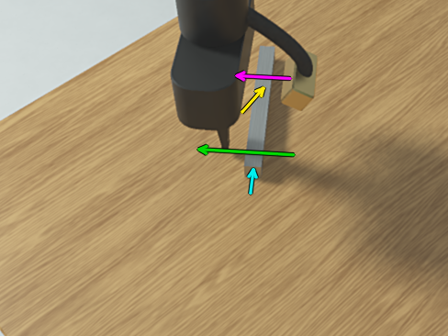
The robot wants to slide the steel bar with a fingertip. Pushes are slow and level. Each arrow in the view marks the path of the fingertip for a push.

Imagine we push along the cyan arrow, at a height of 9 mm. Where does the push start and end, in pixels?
From (250, 193) to (253, 169)

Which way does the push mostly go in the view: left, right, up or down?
up

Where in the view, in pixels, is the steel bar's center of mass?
(260, 108)

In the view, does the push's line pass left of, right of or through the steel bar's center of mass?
Through it

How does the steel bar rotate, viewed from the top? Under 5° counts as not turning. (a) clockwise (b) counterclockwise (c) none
c
